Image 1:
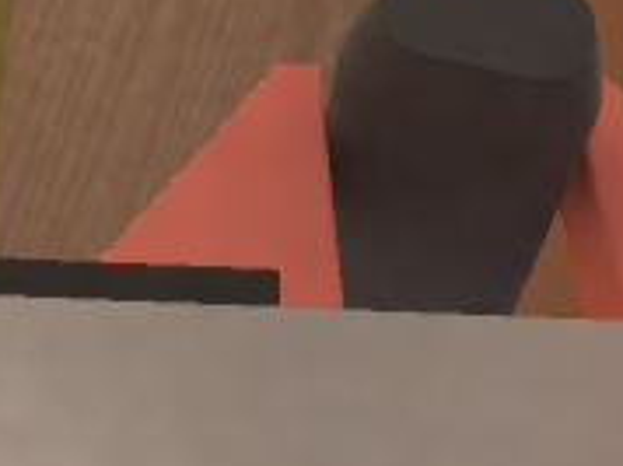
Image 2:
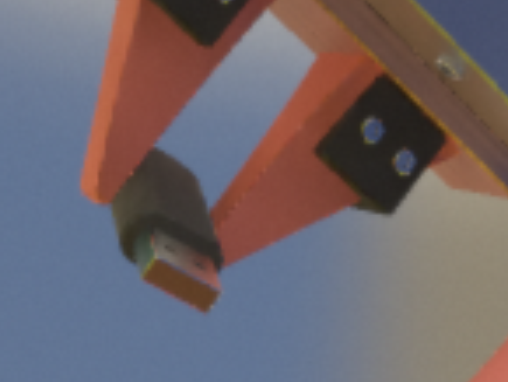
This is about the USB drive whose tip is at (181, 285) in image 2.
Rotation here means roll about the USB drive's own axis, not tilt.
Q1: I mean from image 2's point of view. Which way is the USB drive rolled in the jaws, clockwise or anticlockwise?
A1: anticlockwise
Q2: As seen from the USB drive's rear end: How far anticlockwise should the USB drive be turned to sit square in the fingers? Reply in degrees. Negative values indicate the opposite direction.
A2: 12
